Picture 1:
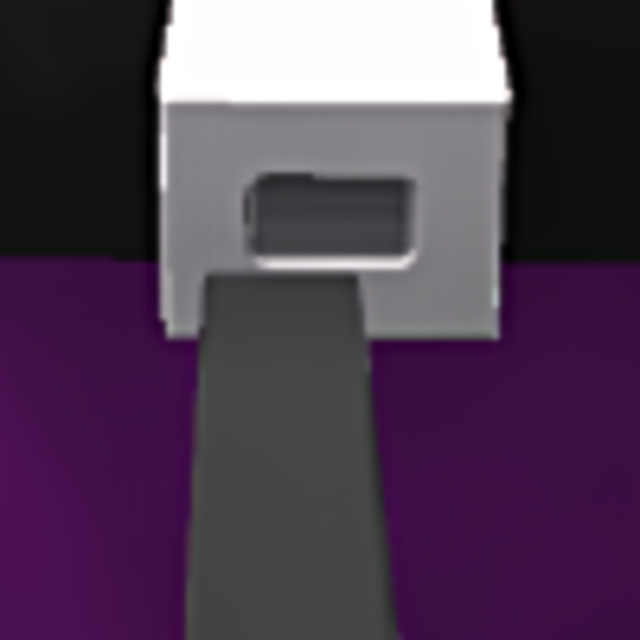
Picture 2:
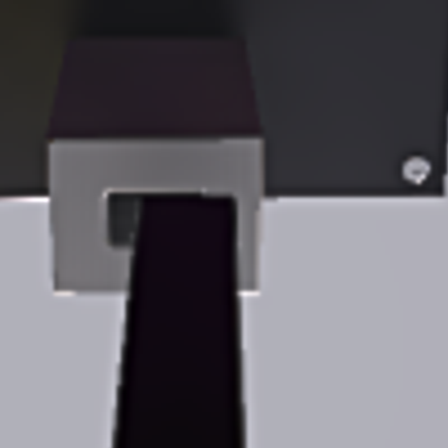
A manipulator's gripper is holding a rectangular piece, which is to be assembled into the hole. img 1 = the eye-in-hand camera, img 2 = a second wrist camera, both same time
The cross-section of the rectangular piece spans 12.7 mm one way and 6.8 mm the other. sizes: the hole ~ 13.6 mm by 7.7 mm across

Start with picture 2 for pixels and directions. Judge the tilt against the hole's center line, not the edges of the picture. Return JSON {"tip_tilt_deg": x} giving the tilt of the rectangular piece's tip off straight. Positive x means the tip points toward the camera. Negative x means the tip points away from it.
{"tip_tilt_deg": 2.2}

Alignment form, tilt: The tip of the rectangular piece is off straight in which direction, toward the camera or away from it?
The tip is off straight by 2.2° toward the camera.

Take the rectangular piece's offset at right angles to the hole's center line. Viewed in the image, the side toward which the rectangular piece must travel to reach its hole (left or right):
Left

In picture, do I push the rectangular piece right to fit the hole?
No

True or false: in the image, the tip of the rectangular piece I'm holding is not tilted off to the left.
True

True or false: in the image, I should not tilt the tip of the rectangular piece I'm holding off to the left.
False

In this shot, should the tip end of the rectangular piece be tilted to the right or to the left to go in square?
It should be tilted to the left.

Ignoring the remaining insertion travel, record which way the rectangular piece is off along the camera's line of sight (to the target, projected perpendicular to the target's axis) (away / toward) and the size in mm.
Toward, 3.5 mm

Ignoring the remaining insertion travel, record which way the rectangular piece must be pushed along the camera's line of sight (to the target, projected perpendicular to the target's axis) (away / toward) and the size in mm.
Away, 3.5 mm

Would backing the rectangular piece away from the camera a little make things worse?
No
